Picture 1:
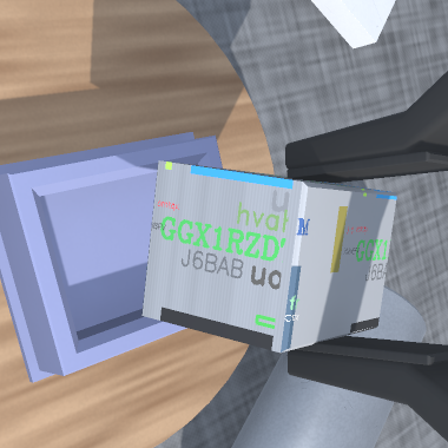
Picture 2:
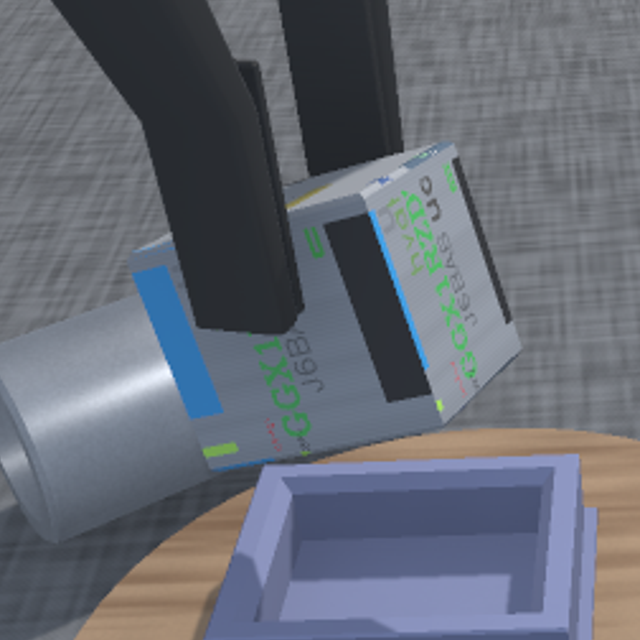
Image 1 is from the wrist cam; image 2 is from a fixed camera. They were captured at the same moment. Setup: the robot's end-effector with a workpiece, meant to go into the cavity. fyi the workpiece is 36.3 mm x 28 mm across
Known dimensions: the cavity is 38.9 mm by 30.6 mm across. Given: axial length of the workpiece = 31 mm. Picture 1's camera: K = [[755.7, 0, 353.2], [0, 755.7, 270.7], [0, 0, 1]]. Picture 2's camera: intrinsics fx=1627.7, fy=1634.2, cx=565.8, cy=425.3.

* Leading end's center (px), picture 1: [210, 237]
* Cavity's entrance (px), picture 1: [146, 246]
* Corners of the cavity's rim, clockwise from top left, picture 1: [43, 195], [202, 162], [231, 287], [83, 341]
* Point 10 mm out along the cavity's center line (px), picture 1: [171, 245]
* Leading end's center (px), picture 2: [371, 412]
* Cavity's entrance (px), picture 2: [402, 540]
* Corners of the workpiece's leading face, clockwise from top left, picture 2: [219, 471], [310, 398], [517, 355], [442, 428]
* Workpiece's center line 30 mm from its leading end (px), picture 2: [295, 204]
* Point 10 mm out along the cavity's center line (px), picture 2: [393, 484]
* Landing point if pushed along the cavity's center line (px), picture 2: [393, 544]
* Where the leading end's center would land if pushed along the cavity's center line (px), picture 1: [150, 240]

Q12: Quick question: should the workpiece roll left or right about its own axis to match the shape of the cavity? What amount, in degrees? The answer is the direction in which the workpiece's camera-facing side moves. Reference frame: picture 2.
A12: Right, 15°

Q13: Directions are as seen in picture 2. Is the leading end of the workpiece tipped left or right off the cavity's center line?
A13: Right

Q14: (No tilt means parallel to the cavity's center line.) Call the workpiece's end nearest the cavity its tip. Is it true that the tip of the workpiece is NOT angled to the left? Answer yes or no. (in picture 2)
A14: yes

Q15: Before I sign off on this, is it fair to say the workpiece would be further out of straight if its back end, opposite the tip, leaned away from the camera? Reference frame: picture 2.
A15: Yes

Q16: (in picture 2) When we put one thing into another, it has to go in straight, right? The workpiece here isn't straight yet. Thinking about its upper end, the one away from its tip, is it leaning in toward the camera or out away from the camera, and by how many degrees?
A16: Out away from the camera, 17 degrees.
